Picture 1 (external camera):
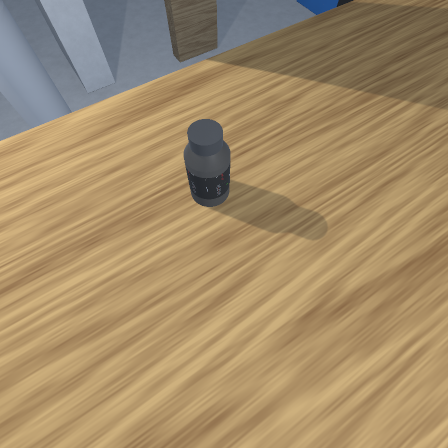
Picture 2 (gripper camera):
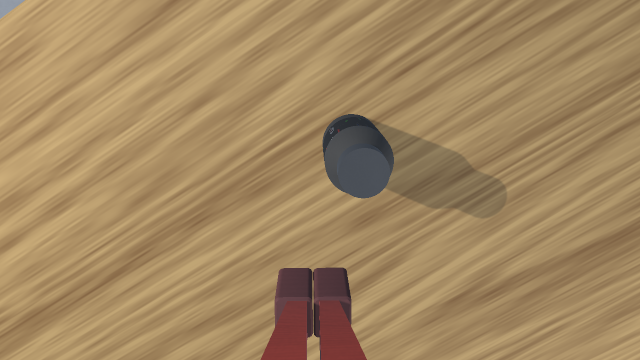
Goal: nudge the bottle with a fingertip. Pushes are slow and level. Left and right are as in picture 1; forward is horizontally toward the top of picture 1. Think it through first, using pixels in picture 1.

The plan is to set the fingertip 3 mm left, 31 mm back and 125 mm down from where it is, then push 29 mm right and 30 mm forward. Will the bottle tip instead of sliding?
Center of mass: (208, 168)
Path: (163, 167) to (203, 138)
The push is 77 mm up, and the edge of the base is 20 mm past the center of mass.
Tipping takes table friction over about 0.3, and most tables have more.
Answer: Yes
